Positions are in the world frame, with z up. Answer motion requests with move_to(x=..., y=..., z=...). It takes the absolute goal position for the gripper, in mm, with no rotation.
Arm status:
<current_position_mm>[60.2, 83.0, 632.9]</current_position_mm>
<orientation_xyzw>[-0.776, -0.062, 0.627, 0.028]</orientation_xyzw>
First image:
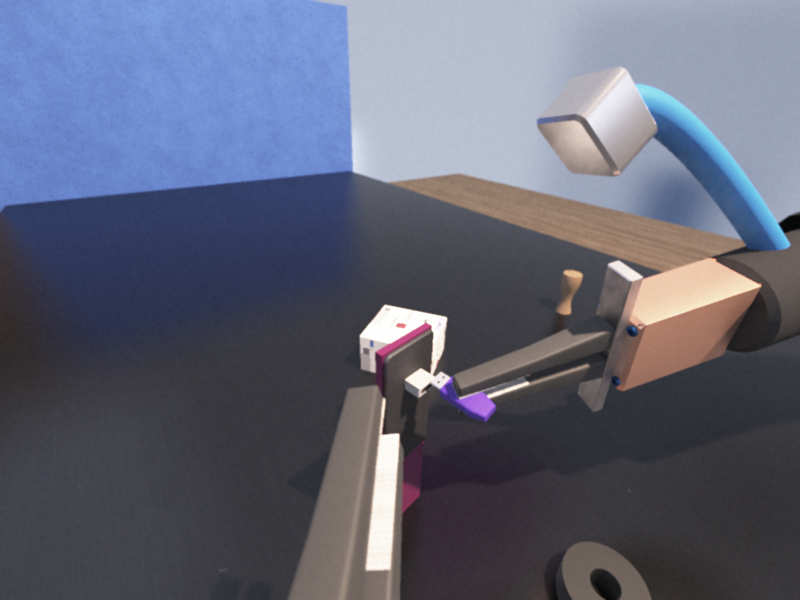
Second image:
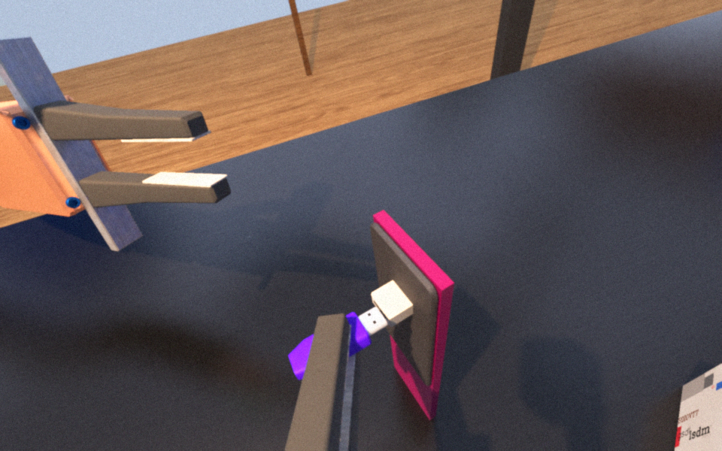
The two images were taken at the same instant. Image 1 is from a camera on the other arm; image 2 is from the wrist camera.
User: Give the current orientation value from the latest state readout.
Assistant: [-0.776, -0.062, 0.627, 0.028]
